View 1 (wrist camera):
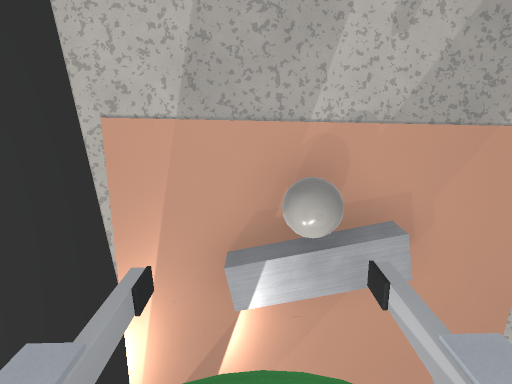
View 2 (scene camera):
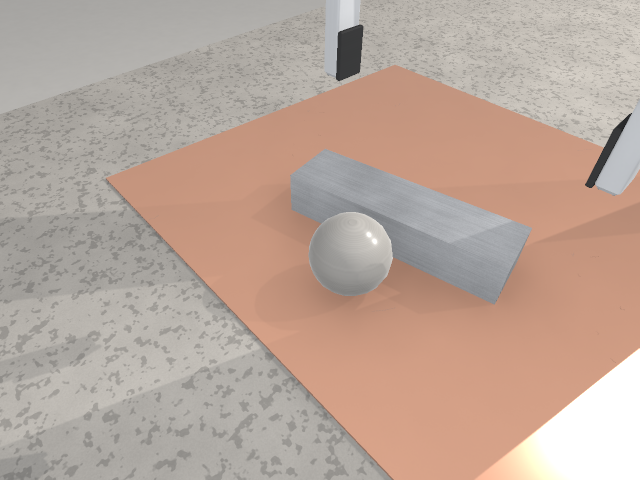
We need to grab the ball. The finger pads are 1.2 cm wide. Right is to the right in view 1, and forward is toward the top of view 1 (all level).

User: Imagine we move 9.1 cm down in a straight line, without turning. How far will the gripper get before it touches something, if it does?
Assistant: About 7.4 cm
